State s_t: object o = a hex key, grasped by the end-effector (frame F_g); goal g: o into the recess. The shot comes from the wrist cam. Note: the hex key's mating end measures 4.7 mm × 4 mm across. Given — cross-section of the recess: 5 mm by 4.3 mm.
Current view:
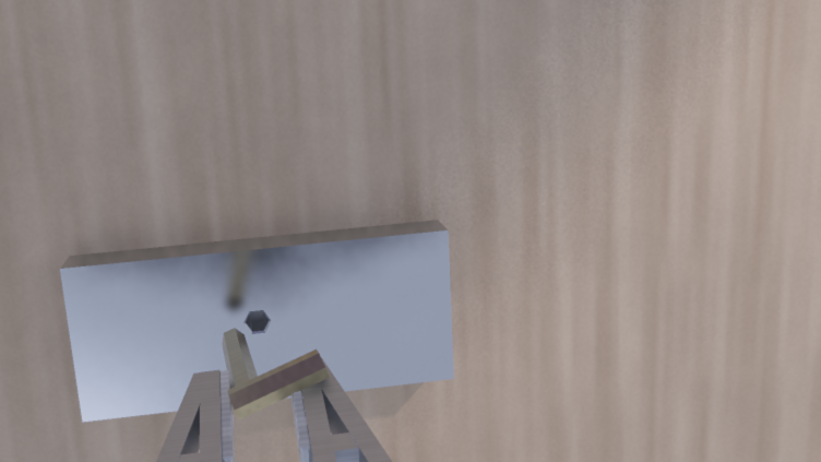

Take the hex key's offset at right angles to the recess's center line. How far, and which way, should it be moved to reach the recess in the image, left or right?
4.9 mm right
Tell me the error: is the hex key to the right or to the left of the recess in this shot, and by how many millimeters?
To the left, 4.9 millimeters
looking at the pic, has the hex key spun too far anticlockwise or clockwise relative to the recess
anticlockwise
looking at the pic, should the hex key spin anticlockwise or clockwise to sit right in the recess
clockwise
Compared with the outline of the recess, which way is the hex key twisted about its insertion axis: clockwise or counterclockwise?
It's twisted counterclockwise.
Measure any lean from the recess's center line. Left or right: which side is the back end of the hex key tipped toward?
Right
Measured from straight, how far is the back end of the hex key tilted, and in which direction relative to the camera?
9.5°, toward the camera
